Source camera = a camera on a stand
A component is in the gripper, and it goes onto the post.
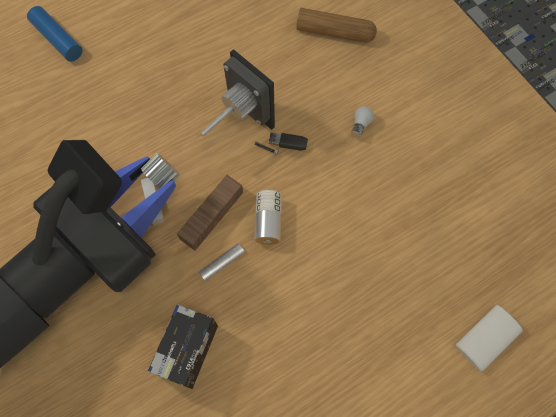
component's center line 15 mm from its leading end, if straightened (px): (156, 174)

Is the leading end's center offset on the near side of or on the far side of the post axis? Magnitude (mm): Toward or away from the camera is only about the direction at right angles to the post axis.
Can't tell exactly from this view: somewhere between 4.0 mm to the near side and 13.0 mm to the far side. I'd look again from closer, or from another side.
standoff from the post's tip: 43.6 mm
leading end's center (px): (168, 164)

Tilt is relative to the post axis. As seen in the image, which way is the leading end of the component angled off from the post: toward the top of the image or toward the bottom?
top

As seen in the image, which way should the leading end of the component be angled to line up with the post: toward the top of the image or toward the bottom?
bottom

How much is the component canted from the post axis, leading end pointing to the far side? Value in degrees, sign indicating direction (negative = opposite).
-15
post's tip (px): (201, 134)
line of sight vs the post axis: 76°
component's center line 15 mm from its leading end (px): (157, 175)
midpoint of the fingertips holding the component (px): (162, 170)
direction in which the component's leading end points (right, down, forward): [0.71, -0.70, -0.02]
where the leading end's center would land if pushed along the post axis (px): (201, 134)
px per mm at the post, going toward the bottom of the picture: 1.0
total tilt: 16°
